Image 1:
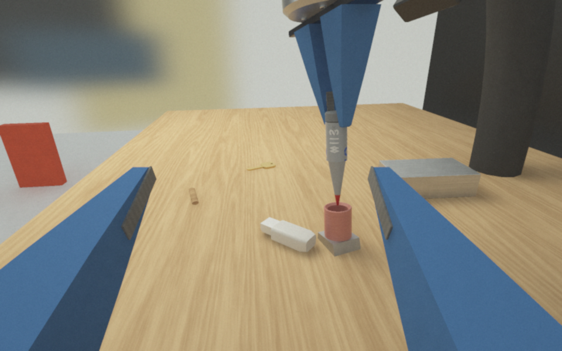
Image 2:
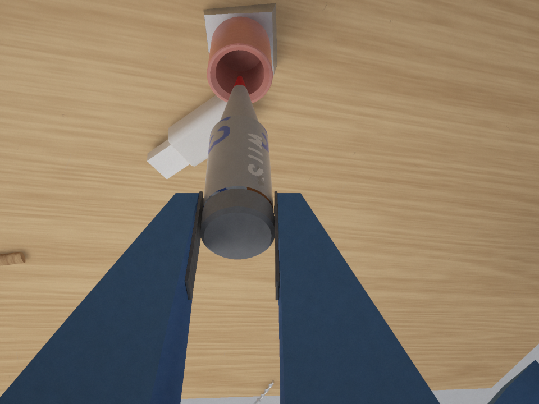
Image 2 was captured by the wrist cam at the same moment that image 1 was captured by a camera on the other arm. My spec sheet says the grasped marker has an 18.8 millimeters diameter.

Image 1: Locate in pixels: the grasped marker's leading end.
(337, 205)
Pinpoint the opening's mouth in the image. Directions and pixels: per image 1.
(337, 206)
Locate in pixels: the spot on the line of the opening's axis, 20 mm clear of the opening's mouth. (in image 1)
(337, 186)
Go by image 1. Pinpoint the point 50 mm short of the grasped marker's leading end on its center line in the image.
(336, 152)
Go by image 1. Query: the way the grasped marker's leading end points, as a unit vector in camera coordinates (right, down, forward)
[0.07, 0.96, 0.28]
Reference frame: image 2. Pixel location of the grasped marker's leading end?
(239, 78)
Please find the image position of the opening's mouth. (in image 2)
(240, 76)
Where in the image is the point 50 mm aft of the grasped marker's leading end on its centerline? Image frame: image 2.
(239, 152)
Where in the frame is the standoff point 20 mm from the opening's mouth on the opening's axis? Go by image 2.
(239, 101)
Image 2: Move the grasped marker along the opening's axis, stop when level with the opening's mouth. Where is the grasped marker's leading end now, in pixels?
(240, 76)
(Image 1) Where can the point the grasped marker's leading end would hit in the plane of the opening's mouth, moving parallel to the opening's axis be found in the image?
(337, 206)
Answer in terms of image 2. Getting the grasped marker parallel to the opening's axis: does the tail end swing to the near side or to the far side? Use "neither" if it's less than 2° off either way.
neither
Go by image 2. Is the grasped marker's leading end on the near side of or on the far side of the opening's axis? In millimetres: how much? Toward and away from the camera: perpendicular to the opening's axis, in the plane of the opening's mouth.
0.0 mm
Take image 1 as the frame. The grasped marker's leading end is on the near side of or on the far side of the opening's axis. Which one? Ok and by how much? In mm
0.0 mm
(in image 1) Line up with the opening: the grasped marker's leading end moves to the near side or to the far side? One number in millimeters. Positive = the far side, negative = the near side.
0.0
